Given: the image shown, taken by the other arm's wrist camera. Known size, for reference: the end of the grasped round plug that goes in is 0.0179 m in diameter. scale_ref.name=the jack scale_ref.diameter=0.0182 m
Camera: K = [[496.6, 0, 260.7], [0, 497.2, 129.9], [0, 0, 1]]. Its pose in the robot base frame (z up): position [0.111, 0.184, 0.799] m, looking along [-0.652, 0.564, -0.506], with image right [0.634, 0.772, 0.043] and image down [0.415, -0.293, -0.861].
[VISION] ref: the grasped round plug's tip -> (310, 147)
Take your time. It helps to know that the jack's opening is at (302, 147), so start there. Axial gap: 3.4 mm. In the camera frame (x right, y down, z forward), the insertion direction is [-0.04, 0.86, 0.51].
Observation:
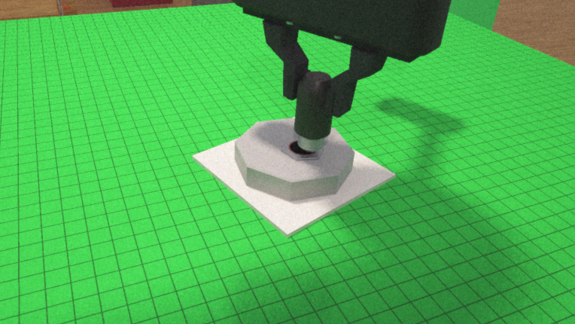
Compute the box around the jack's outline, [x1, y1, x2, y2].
[289, 140, 315, 154]
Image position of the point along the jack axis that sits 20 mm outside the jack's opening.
(305, 122)
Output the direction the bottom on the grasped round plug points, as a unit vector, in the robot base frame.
[0.00, 0.00, -1.00]
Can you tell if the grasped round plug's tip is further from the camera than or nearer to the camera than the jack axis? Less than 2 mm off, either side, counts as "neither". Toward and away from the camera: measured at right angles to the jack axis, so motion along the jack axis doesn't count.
nearer
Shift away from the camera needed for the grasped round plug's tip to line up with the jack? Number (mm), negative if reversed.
3.7
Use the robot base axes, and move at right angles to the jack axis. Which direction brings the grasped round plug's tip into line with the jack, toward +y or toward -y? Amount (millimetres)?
-y, 0.8 mm
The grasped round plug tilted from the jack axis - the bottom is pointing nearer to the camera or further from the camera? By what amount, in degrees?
0 deg
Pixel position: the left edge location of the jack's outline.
(289, 146)
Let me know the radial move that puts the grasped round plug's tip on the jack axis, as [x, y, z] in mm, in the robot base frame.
[-6.3, -0.8, 0.0]
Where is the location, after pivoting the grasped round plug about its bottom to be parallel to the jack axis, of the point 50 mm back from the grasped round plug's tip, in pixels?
(317, 80)
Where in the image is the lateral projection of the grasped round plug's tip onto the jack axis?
(303, 143)
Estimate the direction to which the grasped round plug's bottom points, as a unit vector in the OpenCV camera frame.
[-0.04, 0.86, 0.51]
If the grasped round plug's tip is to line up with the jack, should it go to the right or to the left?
left
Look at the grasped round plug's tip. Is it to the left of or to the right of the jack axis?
right
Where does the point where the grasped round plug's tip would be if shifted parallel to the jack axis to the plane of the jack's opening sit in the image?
(309, 151)
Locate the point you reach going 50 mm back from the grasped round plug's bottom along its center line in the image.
(317, 80)
